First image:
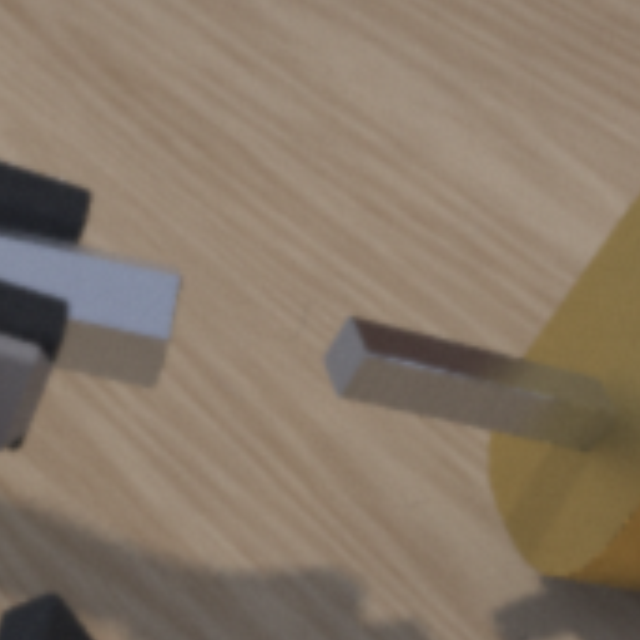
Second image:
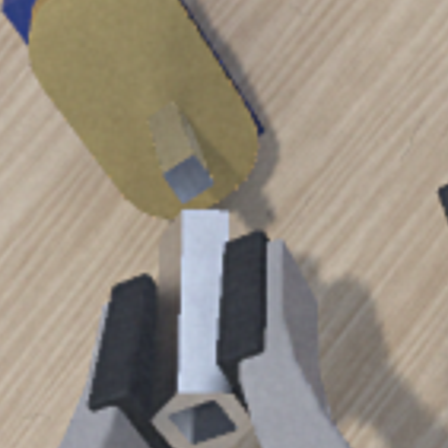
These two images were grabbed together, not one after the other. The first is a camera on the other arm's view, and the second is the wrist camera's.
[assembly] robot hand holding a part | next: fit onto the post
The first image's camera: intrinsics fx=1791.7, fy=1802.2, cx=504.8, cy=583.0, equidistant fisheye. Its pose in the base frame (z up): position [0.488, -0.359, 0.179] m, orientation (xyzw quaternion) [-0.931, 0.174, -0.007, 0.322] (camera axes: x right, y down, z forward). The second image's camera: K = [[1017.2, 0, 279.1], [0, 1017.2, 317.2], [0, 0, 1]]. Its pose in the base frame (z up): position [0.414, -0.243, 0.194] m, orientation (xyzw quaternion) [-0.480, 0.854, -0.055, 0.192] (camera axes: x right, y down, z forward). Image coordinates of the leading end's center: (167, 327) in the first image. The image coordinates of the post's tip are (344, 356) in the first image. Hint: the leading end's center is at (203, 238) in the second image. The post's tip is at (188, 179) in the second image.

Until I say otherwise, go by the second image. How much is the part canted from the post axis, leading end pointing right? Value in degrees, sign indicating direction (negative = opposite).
12
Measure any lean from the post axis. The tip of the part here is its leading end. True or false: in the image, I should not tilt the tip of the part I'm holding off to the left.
False
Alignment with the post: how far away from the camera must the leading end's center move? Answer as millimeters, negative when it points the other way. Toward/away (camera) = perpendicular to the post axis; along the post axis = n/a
-2.6
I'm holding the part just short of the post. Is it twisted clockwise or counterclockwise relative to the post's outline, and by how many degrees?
Clockwise, 4 degrees.
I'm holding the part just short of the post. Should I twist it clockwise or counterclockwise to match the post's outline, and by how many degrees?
Counterclockwise, 4 degrees.
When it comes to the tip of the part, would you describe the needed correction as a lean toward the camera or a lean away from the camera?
Away
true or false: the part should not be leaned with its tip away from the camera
false
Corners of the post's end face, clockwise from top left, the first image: (350, 313), (367, 353), (338, 399), (322, 358)
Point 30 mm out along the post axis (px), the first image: (78, 296)
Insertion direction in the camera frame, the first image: [0.79, 0.13, 0.59]
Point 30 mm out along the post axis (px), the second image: (212, 250)
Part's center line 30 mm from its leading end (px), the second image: (203, 388)
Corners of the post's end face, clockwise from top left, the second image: (161, 174), (194, 153), (214, 184), (183, 204)
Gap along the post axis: 19.0 mm
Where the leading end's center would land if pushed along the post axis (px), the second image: (189, 194)
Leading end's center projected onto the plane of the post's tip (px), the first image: (330, 364)
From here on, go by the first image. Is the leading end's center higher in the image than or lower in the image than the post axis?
Lower
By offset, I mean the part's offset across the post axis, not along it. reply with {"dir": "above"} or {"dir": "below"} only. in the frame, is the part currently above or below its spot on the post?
{"dir": "below"}
